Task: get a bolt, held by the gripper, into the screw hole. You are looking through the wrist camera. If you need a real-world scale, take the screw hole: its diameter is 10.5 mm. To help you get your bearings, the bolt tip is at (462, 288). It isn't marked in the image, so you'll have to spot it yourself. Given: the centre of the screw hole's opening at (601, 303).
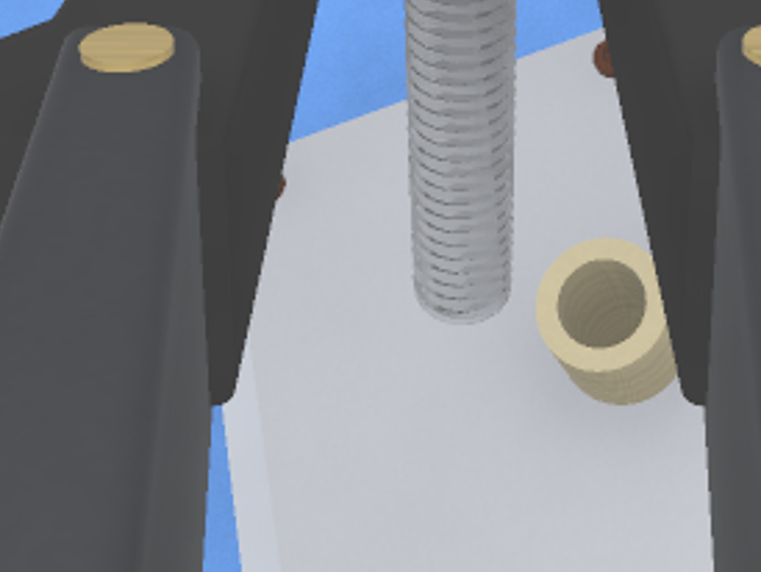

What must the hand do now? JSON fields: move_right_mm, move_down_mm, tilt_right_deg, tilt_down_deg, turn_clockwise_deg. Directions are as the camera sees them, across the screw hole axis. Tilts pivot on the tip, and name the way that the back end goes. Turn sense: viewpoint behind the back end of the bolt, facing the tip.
{"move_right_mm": 8.1, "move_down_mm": -8.3, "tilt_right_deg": -16, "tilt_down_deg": 19, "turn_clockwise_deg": 0}
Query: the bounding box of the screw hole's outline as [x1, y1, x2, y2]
[557, 259, 646, 348]
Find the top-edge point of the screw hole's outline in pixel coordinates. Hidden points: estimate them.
(598, 259)
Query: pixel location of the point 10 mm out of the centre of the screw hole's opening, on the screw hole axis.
(580, 269)
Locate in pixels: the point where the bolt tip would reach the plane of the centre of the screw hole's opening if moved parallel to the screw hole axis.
(536, 382)
